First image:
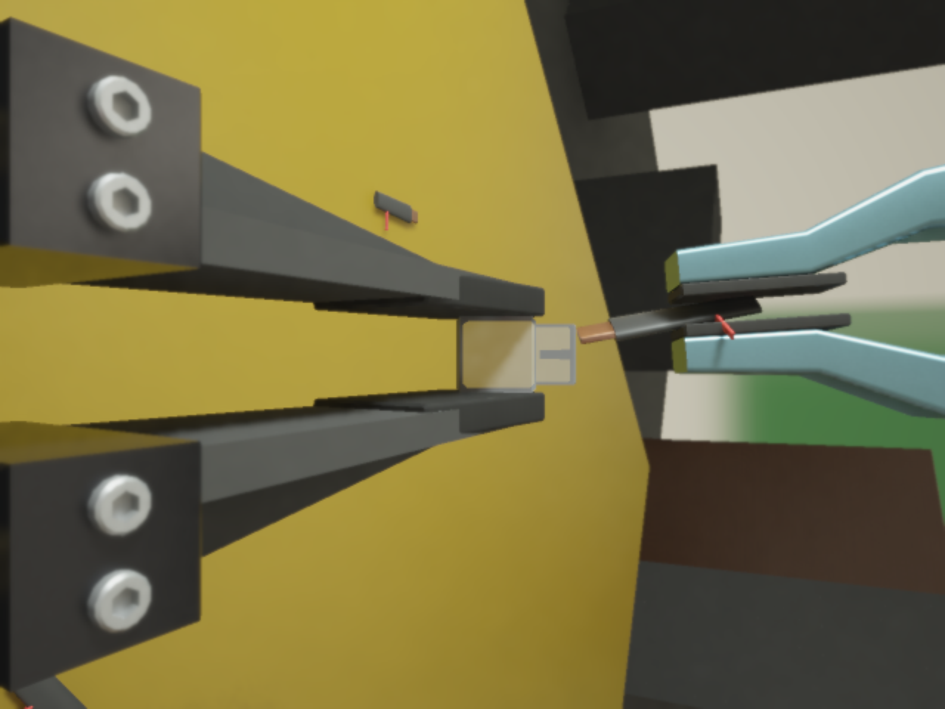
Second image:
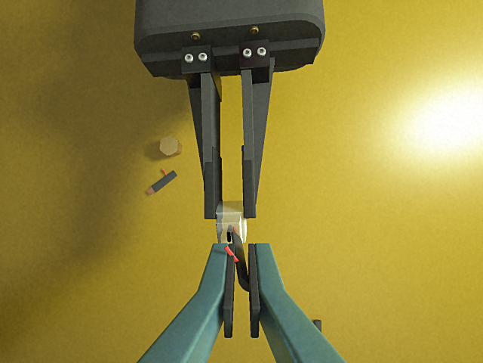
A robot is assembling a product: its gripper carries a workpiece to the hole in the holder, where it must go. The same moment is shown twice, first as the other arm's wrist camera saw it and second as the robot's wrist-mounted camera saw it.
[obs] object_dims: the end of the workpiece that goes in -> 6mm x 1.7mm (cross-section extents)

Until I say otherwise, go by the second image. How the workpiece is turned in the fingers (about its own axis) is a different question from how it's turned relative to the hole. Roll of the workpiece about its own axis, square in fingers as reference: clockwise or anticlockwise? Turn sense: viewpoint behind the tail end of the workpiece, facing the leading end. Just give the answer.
Anticlockwise
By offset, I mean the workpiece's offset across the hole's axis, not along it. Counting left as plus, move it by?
2.7 mm
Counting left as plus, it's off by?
-2.7 mm
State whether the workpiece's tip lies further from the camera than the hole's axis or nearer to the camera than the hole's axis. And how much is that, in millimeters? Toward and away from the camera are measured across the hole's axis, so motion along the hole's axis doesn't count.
5.0 mm nearer
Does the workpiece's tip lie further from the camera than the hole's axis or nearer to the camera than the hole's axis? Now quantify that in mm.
5.0 mm nearer
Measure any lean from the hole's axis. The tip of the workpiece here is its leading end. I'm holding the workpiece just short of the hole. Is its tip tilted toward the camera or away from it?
Away from the camera.
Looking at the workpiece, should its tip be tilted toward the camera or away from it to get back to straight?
toward
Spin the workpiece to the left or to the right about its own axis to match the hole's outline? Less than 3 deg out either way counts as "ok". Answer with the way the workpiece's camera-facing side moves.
Right
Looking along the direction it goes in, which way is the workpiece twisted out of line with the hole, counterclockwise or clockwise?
It's twisted 26.8° counterclockwise out of line.
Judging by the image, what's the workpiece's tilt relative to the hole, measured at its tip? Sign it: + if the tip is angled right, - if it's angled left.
-10.2°
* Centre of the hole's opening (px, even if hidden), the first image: [572, 354]
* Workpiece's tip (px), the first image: [578, 336]
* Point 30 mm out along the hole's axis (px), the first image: [717, 354]
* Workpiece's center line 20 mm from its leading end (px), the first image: [676, 318]
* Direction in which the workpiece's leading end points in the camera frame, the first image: [-0.98, 0.18, 0.06]
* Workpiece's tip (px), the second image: [235, 230]
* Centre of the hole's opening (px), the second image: [228, 237]
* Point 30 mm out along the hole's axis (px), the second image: [219, 280]
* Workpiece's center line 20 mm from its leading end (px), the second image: [239, 256]
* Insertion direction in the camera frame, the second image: [0.07, -0.34, 0.94]
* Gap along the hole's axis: 0.9 mm
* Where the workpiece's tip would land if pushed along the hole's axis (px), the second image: [235, 229]
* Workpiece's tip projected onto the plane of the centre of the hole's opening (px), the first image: [574, 336]
